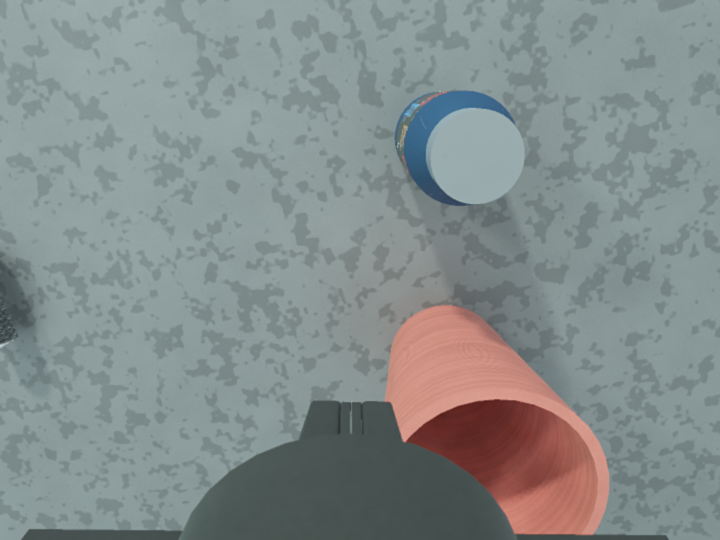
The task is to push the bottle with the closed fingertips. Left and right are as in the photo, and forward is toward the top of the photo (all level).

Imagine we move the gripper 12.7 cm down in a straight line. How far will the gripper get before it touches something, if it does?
About 7.7 cm
